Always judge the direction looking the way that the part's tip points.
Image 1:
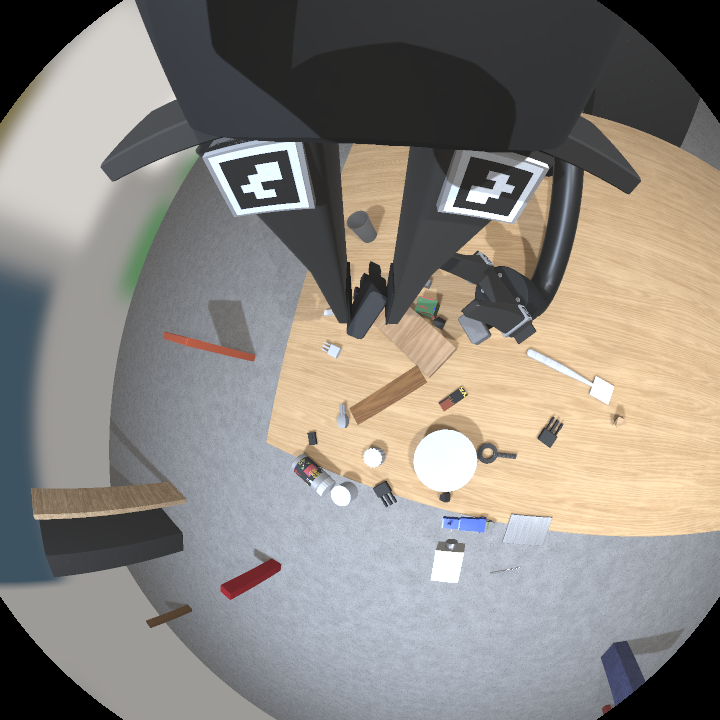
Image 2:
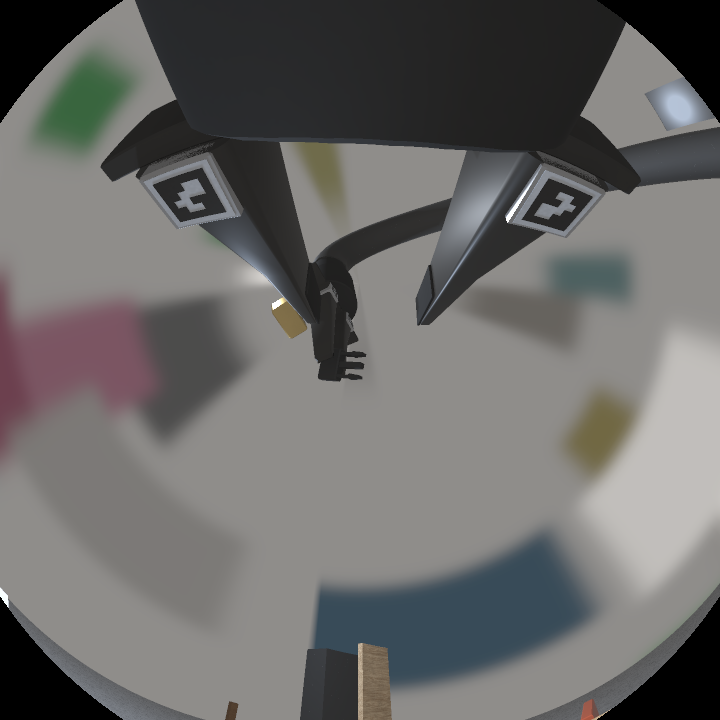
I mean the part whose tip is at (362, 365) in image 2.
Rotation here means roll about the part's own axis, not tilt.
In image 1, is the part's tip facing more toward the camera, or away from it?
away
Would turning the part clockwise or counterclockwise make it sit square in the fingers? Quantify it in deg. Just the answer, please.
counterclockwise, 27.0 degrees
